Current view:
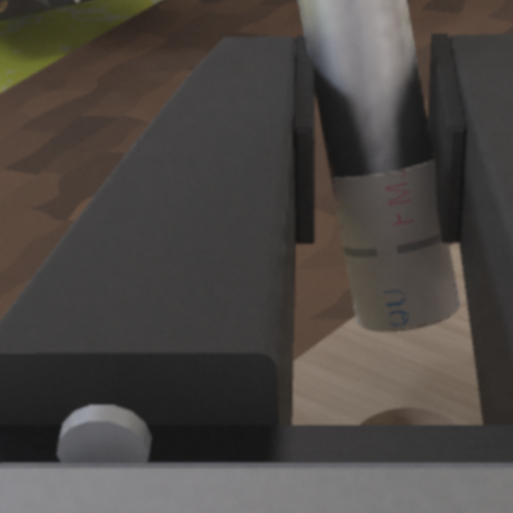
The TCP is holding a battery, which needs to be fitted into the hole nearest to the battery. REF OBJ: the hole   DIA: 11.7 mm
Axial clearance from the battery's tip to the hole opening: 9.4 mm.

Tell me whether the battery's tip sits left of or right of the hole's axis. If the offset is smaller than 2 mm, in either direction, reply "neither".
neither

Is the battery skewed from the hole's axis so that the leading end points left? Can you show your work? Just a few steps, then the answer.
Leading end at (408, 317)
30 mm back along its center line: (356, 21)
If it were straight, that would be at (396, 33)
The difference has a component of 41.4 px left
At about 10.59 px/mm, that's 41.4 / 10.59 = 3.9 mm
Its back end leans asin(3.9 / 30) = 7° that way, so its leading end points right
Answer: No

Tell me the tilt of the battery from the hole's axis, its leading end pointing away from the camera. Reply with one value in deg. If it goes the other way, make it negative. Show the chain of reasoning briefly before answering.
If it were straight, the battery would be seen about 58° from end-on
It's seen about 75° from end-on
Its back end leans 75 - 58 = 17° away from the camera, so its leading end points towards the camera
Answer: -17

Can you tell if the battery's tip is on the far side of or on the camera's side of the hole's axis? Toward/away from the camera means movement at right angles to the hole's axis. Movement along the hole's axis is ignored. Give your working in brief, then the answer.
Leading end at (408, 317), hole at (409, 444)
Gap along the axis ≈ 9.4 mm
Pushed straight in, it lands at (412, 395)
Its miss has a component of 49.5 px away from the camera
Scale that way ≈ 6.27 px/mm
Offset = 49.5 / 6.27 = 7.9 mm
Answer: Far side

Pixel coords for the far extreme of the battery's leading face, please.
(410, 304)

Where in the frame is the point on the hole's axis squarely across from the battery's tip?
(405, 363)

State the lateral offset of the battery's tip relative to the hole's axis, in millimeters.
7.9 mm
